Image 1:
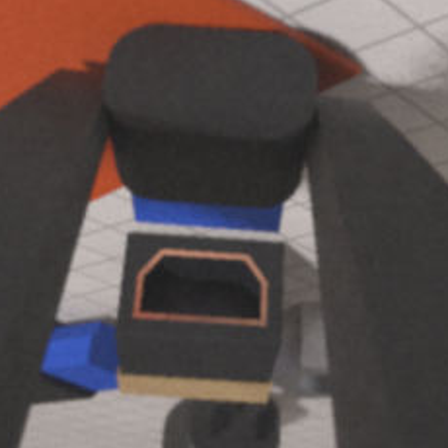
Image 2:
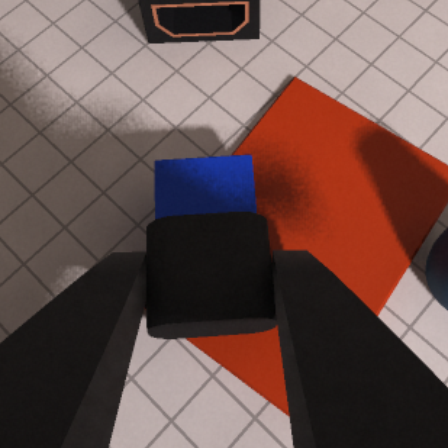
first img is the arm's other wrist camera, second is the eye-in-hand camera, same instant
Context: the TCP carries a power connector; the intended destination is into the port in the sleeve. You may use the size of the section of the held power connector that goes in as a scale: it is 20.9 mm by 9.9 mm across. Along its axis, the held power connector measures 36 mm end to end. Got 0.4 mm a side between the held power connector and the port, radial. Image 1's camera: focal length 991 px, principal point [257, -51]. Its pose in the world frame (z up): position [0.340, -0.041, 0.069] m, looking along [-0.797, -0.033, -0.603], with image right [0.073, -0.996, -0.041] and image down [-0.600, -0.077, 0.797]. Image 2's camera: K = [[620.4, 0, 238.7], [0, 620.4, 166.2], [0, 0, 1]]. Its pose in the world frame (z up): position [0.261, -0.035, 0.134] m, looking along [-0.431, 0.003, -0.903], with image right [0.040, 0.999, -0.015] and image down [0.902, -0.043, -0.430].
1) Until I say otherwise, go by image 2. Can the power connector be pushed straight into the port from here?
Yes. It's lined up and straight, so guide it straight in.

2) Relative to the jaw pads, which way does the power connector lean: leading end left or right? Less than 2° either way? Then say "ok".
left
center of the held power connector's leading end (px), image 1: [210, 195]
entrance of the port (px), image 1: [202, 286]
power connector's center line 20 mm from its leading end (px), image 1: [210, 136]
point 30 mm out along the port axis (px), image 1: [207, 223]
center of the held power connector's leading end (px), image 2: [204, 167]
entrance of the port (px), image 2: [201, 19]
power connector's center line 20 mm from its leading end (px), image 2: [208, 253]
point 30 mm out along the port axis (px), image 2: [203, 124]
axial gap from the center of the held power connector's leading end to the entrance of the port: 40.8 mm
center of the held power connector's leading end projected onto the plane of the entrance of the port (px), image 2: [201, 19]
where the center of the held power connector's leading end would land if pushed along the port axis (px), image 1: [202, 286]
